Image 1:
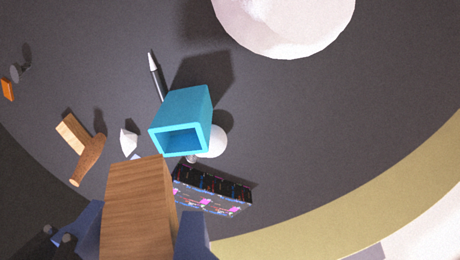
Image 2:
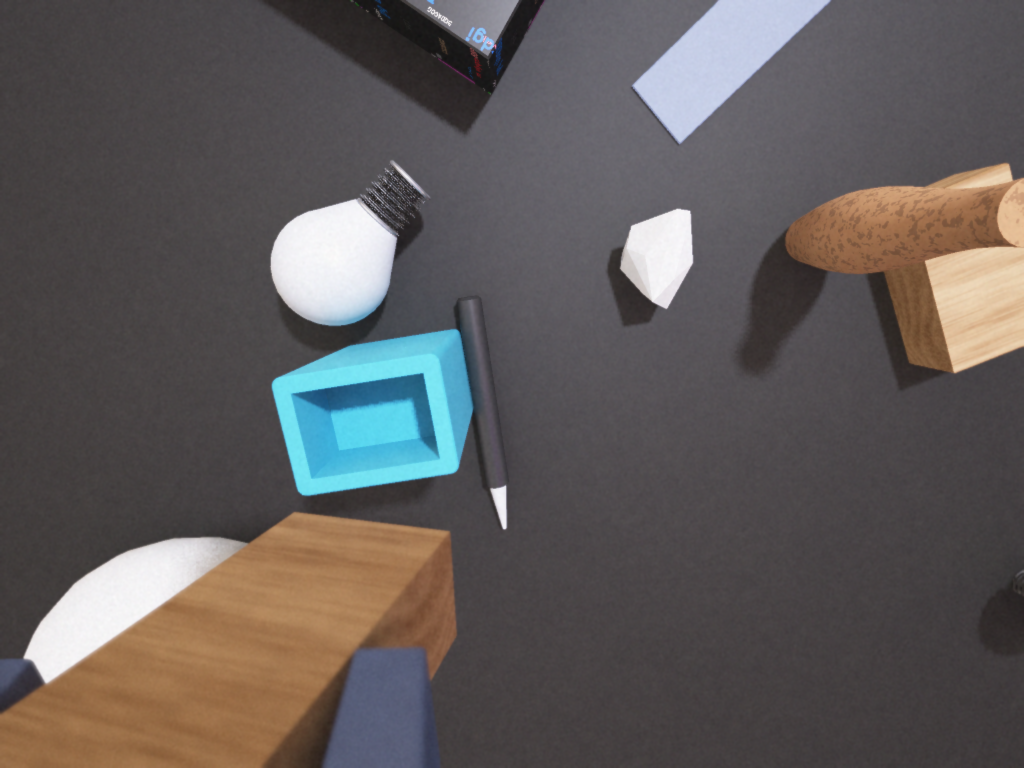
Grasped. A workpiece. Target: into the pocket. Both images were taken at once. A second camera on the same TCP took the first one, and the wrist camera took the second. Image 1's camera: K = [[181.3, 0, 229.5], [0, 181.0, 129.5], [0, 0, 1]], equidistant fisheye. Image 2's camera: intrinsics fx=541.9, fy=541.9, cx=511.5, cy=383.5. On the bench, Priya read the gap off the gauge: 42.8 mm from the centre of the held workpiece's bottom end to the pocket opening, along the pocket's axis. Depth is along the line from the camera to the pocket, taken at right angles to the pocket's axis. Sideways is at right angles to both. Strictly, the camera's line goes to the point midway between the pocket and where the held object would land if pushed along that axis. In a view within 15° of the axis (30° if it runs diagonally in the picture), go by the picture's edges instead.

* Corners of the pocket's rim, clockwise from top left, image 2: [290, 393], [423, 372], [440, 459], [311, 479]
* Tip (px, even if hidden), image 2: [375, 570]
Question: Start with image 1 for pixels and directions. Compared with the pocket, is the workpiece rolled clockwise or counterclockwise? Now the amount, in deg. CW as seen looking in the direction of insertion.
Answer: Clockwise, 7.5°
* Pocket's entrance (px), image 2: [366, 426]
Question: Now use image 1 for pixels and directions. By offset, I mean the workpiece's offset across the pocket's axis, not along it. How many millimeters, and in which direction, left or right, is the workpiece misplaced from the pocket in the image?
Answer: 18 mm, left
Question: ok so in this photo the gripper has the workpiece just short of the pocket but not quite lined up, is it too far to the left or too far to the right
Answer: too far to the left
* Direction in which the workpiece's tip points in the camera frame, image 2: [0.28, -0.23, 0.93]
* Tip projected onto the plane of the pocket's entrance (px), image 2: [414, 484]
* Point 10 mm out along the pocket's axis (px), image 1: [175, 150]
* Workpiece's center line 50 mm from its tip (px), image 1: [143, 253]
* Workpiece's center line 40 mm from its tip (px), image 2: [201, 757]
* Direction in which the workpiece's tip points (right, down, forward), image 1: [-0.31, -0.56, 0.77]
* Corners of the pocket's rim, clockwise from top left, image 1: [153, 133], [194, 127], [202, 149], [164, 153]
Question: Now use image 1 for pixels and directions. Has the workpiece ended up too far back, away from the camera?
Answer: No
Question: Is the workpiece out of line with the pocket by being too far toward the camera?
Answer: Yes
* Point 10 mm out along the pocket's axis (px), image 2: [355, 438]
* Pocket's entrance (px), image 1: [178, 141]
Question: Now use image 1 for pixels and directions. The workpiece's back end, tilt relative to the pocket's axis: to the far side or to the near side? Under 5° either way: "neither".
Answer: Near side
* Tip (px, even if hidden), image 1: [141, 170]
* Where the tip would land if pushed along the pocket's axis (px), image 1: [160, 126]
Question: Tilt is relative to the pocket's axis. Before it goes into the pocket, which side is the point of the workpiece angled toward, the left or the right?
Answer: It's angled toward the left.
